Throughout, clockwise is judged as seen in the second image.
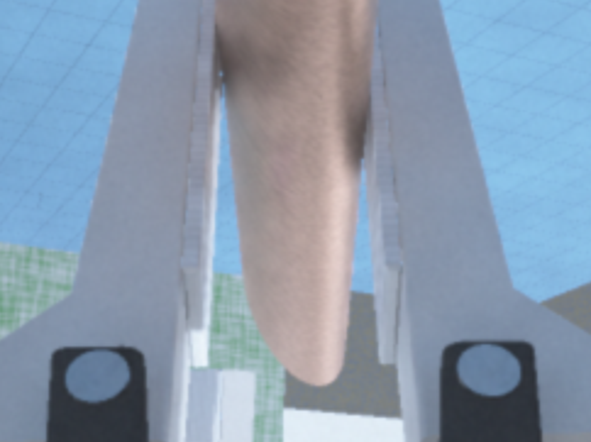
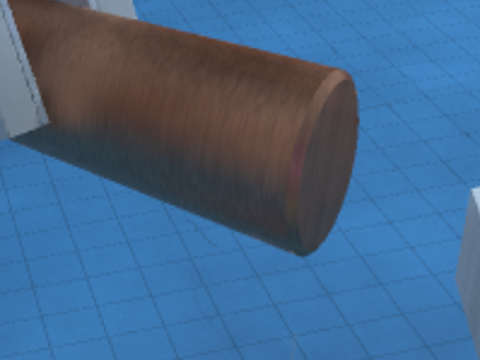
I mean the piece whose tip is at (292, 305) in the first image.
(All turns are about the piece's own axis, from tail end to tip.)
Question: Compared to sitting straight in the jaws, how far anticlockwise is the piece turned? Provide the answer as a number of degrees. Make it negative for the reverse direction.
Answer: -21
